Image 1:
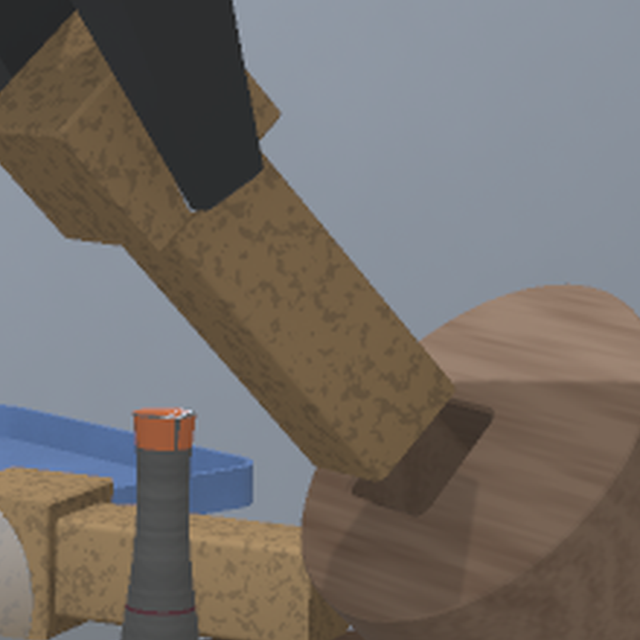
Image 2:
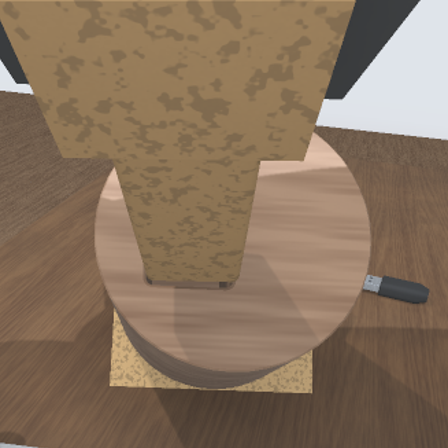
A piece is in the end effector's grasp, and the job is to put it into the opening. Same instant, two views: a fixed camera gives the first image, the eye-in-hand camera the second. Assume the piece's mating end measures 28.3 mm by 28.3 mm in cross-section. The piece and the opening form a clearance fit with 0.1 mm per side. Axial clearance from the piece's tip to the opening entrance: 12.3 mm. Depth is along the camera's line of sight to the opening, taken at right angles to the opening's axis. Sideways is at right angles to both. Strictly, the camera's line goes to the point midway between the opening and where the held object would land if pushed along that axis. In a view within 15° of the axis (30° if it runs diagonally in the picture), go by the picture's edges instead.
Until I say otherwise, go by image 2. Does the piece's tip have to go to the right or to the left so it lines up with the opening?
left

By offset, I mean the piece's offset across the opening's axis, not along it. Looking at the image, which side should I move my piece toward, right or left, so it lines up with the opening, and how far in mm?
Left, 1 mm

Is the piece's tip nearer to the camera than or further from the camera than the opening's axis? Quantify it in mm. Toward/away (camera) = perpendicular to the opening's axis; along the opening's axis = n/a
nearer, 2 mm

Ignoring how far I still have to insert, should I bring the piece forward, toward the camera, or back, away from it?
I should bring it back.

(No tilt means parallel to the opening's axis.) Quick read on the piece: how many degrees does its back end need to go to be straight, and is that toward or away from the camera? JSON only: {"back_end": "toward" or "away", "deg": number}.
{"back_end": "toward", "deg": 3}

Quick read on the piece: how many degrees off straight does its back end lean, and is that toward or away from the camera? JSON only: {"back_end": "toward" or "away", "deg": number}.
{"back_end": "away", "deg": 3}

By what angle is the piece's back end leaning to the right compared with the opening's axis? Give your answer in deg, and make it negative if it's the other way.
-4
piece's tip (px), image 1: [384, 426]
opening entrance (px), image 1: [419, 452]
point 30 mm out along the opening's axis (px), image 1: [341, 369]
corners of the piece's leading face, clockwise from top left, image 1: [386, 372], [459, 386], [381, 482], [310, 465]
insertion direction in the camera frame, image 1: [0.56, 0.60, 0.57]
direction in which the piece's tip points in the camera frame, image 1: [0.56, 0.66, 0.50]
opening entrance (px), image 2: [190, 243]
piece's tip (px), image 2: [194, 237]
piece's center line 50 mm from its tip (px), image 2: [190, 146]
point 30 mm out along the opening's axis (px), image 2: [195, 208]
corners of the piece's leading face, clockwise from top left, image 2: [150, 194], [240, 196], [239, 282], [146, 280]
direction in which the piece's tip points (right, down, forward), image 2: [0.03, 0.24, 0.97]
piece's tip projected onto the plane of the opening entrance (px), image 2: [192, 250]
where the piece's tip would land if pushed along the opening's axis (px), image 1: [415, 460]

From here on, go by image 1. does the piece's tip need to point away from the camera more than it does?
yes
